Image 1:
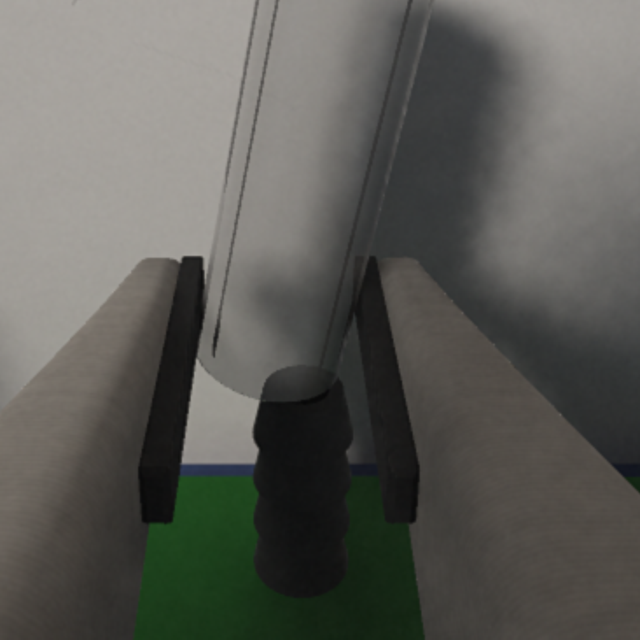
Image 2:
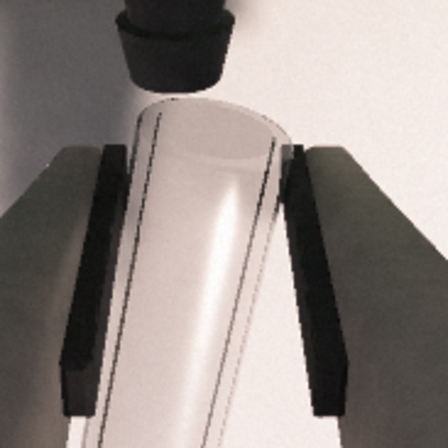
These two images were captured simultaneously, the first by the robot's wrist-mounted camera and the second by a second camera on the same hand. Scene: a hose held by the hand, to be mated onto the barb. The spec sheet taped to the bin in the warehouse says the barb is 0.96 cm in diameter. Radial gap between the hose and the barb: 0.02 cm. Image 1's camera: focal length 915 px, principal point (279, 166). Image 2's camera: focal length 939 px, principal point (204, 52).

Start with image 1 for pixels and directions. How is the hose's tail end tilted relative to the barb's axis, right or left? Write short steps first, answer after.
Leading end at (267, 355)
30 mm back along its center line: (335, 36)
If it were straight, that would be at (266, 27)
The difference has a component of 69.7 px right
At about 12.99 px/mm, that's 69.7 / 12.99 = 5.4 mm
Its tail end leans asin(5.4 / 30) = 10° that way, so its leading end points left
So: right
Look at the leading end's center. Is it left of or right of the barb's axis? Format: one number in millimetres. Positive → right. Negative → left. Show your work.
Leading end at (267, 355), barb at (303, 388)
Gap along the axis ≈ 4.4 mm
Pushed straight on, it lands at (267, 396)
Its miss has a component of 36.1 px left
Scale that way ≈ 10.83 px/mm
Offset = 36.1 / 10.83 = 3.3 mm
So: -3.3
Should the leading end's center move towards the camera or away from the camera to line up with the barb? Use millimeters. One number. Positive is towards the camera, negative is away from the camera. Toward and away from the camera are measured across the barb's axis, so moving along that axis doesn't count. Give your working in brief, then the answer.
Image 1: leading end at (267, 355), barb at (303, 388)
Image 2: leading end at (216, 130), barb at (176, 75)
Let g be the gap along the axis, d the offset away from image 1's camera, and s the offset to the right in image 1
s ≈ -3.3 mm
In image 1 it looks 2.8 mm out along the axis: 0.81 g + 0.59 d + 0.01 s = 2.8
In image 2 it looks 4.6 mm out along the axis: 0.91 g - 0.4 d - 0.01 s = 4.6
Solving: g = 4.4 mm, d = -1.3 mm
So: -1.3
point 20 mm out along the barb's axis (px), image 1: (306, 191)
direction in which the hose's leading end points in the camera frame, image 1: [-0.18, 0.90, 0.40]
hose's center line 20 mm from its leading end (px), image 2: (175, 327)
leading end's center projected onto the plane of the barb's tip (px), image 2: (216, 81)
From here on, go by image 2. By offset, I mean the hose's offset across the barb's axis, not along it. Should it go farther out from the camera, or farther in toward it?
Farther out from the camera, 1.2 mm.
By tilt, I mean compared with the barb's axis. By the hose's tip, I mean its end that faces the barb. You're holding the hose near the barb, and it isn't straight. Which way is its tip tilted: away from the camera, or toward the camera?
away
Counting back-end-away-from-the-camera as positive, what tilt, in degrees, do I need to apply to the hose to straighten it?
2 degrees
